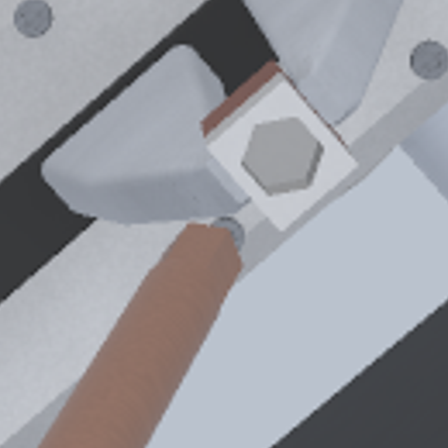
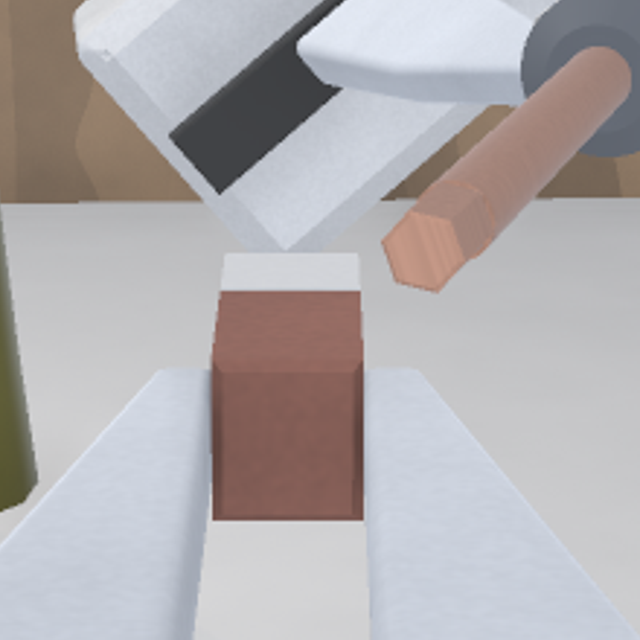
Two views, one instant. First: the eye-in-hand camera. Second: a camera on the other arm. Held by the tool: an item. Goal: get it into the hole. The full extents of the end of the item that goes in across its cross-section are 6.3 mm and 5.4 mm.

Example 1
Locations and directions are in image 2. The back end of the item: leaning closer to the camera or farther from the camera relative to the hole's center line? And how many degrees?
Farther, 1 deg
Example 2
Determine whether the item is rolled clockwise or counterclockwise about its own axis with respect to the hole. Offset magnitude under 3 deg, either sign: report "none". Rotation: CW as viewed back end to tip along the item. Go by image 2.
Clockwise
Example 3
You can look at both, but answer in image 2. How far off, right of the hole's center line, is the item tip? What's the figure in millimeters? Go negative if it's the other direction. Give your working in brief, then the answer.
Tip at (421, 253), hole at (291, 325)
Gap along the axis ≈ 18.4 mm
Pushed straight in, it lands at (432, 325)
Its miss has a component of 140.1 px right
Scale that way ≈ 15.52 px/mm
Offset = 140.1 / 15.52 = 9.0 mm
Answer: +9.0
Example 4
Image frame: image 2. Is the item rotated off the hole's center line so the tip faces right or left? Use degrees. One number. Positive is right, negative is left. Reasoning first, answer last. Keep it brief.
Tip at (421, 253)
50 mm back along its center line: (558, 119)
If it were straight, that would be at (401, 111)
The difference has a component of 155.2 px right
At about 11.32 px/mm, that's 155.2 / 11.32 = 13.7 mm
Its back end leans asin(13.7 / 50) = 16° that way, so its tip points left
Answer: -16
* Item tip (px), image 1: (205, 256)
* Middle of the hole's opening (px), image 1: (282, 156)
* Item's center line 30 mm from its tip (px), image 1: (126, 389)
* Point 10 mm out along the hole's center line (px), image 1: (288, 169)
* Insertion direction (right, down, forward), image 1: [0.07, -0.18, 0.98]
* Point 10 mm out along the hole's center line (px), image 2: (293, 284)
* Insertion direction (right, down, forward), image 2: [0.00, 0.16, -0.99]
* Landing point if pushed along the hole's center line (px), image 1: (200, 227)
